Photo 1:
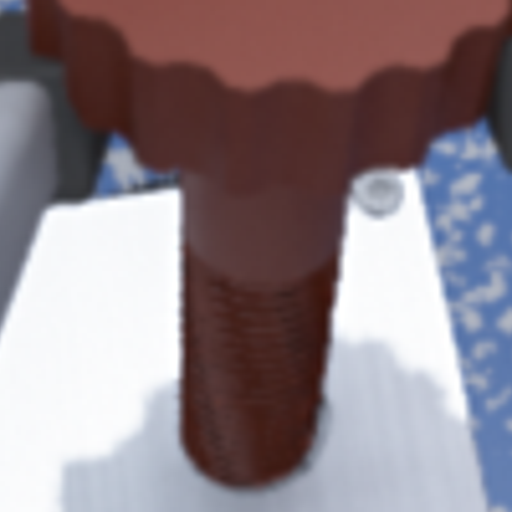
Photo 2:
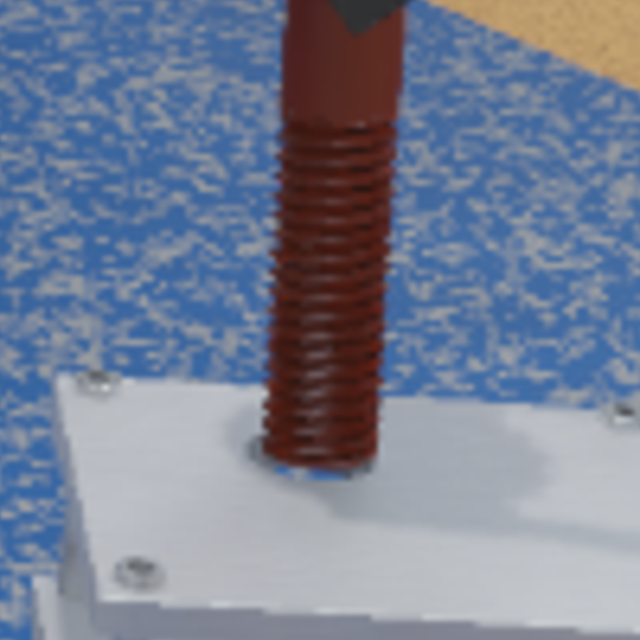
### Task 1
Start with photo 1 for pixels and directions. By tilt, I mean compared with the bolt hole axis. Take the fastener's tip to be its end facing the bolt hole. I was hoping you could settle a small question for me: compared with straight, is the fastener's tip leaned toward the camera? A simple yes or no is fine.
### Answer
Yes
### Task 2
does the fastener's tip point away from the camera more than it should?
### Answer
no
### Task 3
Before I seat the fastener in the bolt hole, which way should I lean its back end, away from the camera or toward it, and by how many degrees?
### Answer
Toward the camera, by 4 degrees.
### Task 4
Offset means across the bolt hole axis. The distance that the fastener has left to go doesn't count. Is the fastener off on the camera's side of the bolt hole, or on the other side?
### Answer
the camera's side
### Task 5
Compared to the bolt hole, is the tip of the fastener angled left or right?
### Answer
Left.
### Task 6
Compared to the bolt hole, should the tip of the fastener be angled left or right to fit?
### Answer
Right.
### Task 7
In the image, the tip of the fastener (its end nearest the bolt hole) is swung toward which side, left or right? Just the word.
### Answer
left
